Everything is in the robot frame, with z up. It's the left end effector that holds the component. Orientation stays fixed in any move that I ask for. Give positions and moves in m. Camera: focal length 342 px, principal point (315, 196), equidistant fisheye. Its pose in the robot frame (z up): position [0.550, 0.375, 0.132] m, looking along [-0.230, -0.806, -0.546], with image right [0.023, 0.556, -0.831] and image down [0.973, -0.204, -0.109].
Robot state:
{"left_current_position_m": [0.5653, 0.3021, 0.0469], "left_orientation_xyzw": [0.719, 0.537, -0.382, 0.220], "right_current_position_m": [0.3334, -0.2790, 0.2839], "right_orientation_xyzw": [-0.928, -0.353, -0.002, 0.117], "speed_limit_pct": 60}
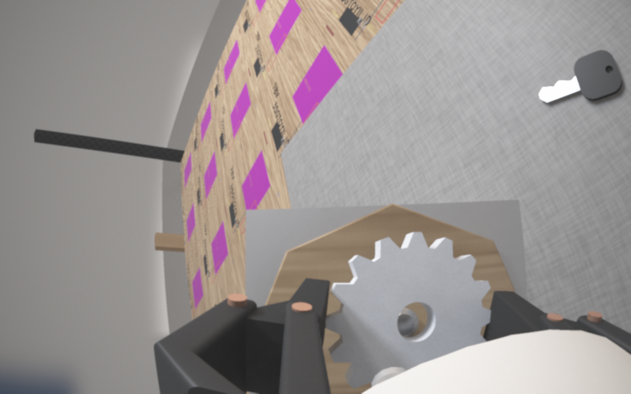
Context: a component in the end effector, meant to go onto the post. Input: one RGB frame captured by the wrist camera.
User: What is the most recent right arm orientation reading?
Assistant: [-0.928, -0.353, -0.002, 0.117]

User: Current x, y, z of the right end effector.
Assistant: [0.3334, -0.2790, 0.2839]

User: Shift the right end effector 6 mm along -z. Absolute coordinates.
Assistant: [0.3334, -0.2790, 0.2779]

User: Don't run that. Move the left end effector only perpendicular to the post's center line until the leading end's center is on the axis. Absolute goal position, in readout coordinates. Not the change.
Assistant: [0.5684, 0.3018, 0.0473]
